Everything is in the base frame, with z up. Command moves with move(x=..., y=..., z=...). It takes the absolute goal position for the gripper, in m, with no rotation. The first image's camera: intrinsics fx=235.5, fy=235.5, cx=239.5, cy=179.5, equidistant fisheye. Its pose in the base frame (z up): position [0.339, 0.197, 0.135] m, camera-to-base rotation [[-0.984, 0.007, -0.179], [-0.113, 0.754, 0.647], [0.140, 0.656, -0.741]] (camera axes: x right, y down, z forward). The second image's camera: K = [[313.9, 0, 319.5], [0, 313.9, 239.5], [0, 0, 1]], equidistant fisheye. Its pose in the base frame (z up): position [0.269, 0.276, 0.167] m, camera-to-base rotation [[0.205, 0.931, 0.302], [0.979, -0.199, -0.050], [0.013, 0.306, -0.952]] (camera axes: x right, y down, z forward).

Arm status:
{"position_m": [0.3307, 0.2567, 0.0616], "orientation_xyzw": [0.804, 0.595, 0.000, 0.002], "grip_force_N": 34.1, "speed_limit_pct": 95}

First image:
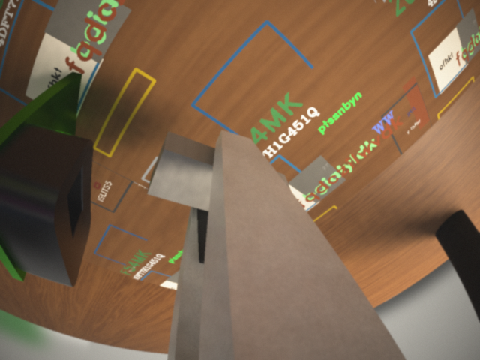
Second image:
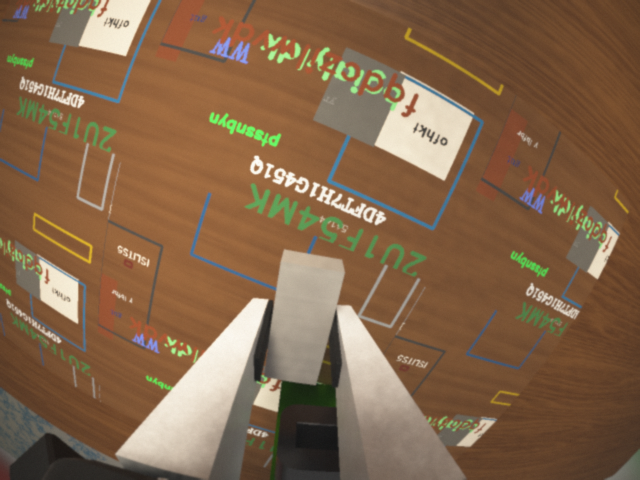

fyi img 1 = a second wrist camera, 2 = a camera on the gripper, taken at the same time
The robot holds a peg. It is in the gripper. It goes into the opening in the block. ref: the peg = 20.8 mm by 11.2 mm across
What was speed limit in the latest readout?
95%

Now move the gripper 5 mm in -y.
move(x=0.3307, y=0.2517, z=0.0616)
